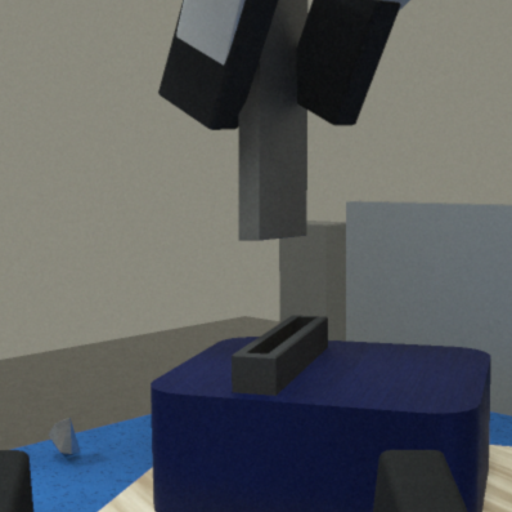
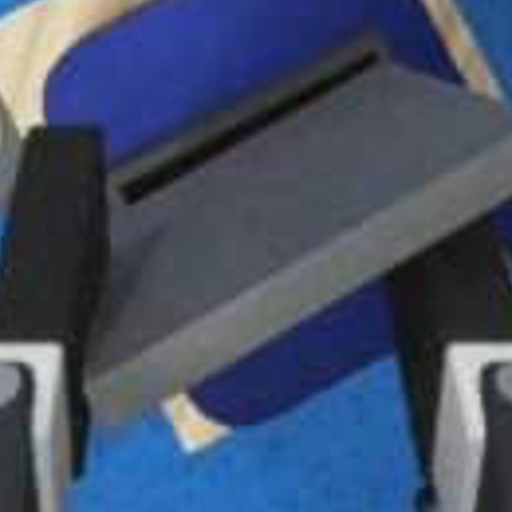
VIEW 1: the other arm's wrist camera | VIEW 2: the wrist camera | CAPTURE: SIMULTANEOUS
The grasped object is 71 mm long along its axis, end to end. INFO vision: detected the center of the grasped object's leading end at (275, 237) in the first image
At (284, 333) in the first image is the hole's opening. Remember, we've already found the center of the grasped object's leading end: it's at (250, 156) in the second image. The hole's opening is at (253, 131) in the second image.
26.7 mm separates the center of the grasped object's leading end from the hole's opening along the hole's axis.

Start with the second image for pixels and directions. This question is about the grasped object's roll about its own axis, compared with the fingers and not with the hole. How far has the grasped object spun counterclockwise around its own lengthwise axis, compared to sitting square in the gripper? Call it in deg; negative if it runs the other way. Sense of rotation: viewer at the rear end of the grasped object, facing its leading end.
29
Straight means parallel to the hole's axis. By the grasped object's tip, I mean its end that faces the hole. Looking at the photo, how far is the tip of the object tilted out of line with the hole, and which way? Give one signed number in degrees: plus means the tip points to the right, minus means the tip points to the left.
-3°
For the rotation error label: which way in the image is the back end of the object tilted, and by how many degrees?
Right, 3°
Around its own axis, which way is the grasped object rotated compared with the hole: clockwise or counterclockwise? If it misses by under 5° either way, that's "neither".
neither
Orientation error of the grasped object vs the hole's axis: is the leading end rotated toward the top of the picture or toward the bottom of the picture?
down
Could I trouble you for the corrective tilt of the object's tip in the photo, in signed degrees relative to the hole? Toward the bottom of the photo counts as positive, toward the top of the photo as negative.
-2°
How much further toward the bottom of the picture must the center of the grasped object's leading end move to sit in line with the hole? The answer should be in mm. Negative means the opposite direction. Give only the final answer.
0.7
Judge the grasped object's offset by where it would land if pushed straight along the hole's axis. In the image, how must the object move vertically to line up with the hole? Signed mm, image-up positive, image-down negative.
-0.7 mm
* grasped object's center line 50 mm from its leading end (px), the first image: (276, 52)
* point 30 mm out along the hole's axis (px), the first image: (283, 225)
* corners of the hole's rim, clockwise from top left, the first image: (245, 352), (298, 316), (316, 317), (267, 354)
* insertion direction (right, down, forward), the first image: [0.02, 0.99, 0.11]
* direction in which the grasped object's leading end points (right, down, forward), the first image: [0.00, 1.00, 0.06]
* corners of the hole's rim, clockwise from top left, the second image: (116, 187), (374, 49), (388, 76), (131, 214)
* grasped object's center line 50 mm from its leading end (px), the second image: (300, 225)
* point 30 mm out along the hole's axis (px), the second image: (266, 164)
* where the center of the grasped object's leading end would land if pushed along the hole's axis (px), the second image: (240, 128)
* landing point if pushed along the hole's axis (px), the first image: (276, 334)
